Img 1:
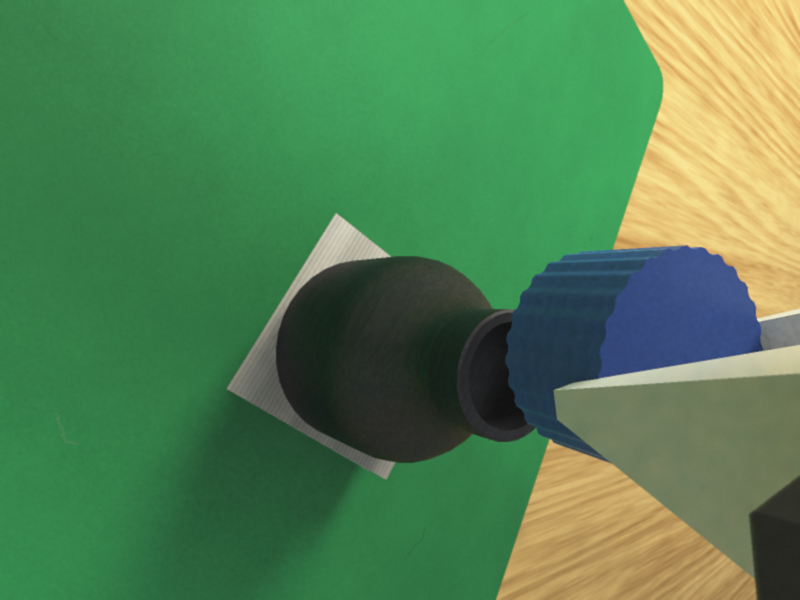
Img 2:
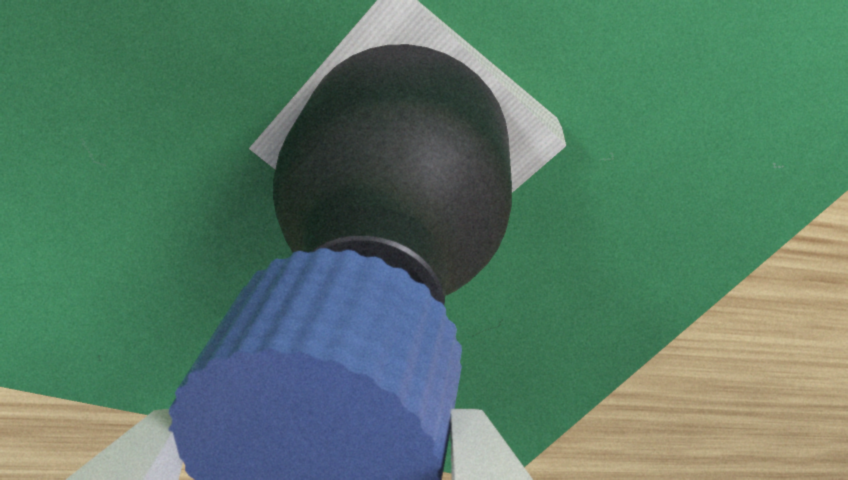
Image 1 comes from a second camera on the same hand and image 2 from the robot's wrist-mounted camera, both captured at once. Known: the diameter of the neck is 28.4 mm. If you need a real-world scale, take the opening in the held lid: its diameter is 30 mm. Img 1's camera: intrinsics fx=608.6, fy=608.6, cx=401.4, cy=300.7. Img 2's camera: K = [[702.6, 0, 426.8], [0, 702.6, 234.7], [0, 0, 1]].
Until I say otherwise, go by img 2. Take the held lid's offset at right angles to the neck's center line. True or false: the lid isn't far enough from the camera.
True

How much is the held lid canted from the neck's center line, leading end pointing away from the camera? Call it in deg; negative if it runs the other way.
-1

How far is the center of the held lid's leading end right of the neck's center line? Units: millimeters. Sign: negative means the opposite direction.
-1.7

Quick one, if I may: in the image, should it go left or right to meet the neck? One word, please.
right

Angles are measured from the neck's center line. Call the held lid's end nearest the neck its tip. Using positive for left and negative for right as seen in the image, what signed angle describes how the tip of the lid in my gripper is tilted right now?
-5°

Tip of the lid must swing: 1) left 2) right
1
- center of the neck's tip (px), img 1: [512, 375]
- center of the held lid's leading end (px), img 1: [585, 349]
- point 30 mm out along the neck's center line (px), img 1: [630, 396]
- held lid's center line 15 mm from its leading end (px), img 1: [652, 359]
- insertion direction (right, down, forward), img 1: [-0.52, -0.01, 0.86]
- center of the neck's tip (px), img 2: [367, 303]
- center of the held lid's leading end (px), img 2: [346, 347]
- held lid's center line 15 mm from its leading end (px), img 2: [317, 419]
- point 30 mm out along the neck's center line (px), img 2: [337, 425]
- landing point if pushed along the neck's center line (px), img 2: [366, 269]
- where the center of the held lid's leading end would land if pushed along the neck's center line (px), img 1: [508, 341]

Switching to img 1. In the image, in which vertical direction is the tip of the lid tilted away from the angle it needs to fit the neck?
Up

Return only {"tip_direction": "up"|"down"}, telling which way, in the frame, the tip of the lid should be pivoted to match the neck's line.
{"tip_direction": "down"}
